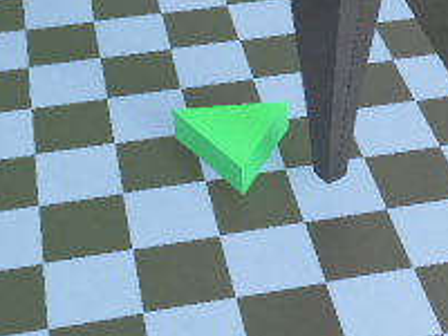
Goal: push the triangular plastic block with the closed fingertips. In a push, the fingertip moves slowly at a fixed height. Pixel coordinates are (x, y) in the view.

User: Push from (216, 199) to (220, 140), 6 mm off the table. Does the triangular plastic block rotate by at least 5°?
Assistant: No.
